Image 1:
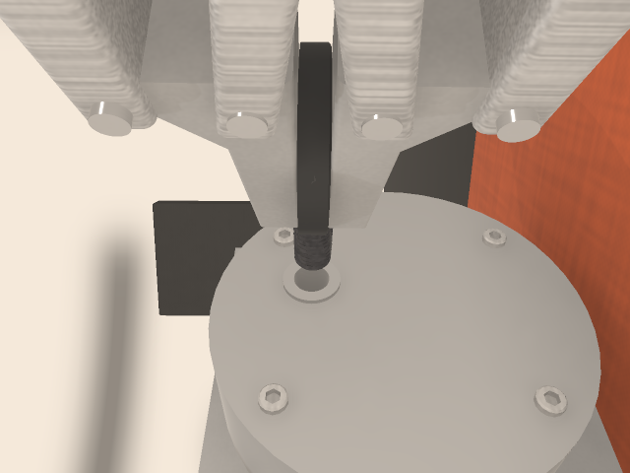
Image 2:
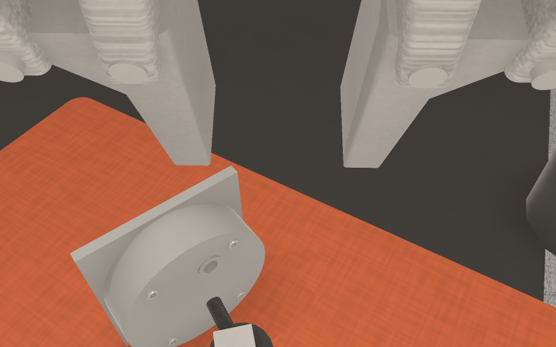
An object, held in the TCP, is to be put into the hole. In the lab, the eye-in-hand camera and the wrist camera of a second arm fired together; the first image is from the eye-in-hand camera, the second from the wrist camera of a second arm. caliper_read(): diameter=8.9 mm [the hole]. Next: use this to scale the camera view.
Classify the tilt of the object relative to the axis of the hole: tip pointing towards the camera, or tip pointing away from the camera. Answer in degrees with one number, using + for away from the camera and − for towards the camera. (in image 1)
8

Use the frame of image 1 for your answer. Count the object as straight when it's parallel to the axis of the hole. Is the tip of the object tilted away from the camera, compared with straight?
Yes

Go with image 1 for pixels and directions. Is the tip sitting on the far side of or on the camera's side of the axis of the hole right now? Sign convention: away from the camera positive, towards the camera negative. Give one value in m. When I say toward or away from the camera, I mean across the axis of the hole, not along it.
-0.0098

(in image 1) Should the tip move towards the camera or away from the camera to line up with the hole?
away
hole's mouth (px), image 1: (311, 278)
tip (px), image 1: (312, 256)
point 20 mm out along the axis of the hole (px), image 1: (311, 218)
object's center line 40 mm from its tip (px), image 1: (314, 103)
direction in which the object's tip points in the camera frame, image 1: [-0.01, 0.63, 0.78]
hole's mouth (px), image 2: (210, 266)
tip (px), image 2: (213, 301)
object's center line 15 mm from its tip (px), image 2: (225, 325)
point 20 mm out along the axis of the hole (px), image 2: (231, 293)
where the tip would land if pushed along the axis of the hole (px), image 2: (195, 277)
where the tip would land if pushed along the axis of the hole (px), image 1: (312, 308)
